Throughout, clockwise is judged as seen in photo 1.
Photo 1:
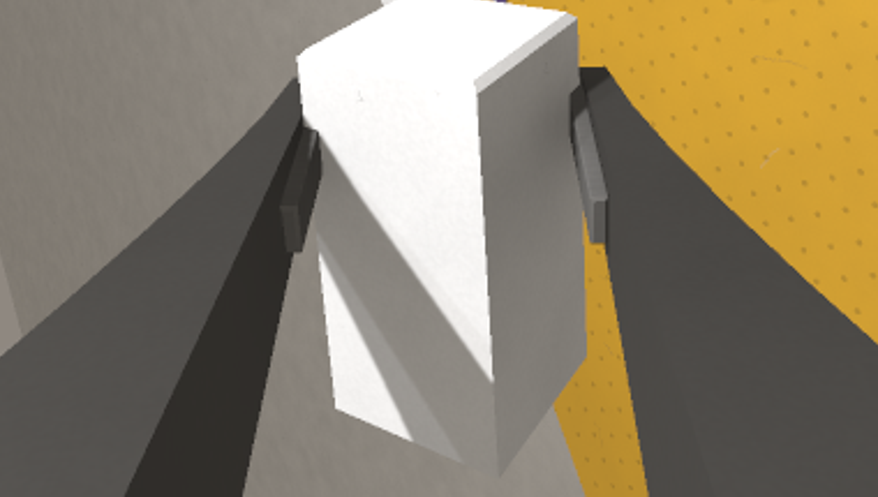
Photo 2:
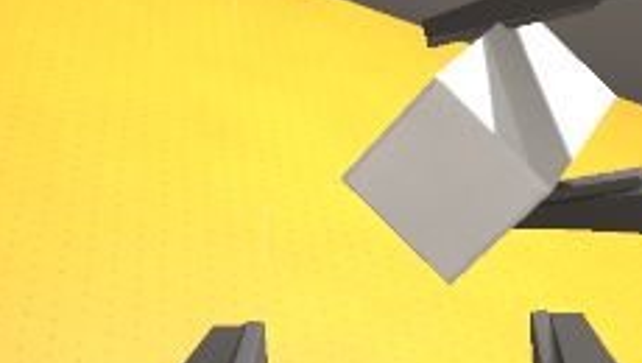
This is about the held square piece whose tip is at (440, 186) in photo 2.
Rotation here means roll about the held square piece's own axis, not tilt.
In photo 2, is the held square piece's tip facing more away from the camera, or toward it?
Toward
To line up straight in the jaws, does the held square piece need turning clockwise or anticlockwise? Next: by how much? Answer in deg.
Anticlockwise, 31.0 deg
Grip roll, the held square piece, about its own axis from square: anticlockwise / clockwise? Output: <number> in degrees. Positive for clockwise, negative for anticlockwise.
31.0
